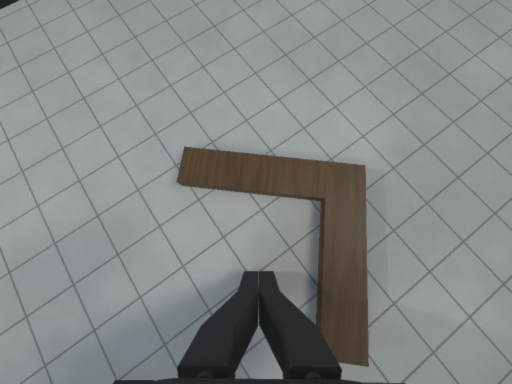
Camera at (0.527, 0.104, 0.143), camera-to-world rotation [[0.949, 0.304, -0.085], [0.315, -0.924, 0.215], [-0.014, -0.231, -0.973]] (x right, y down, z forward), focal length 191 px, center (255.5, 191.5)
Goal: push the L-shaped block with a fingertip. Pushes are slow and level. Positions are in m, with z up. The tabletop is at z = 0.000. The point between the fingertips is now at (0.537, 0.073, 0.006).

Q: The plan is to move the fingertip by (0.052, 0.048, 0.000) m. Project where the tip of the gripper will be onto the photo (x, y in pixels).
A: (352, 242)

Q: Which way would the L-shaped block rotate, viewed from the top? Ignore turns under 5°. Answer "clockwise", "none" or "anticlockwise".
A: anticlockwise
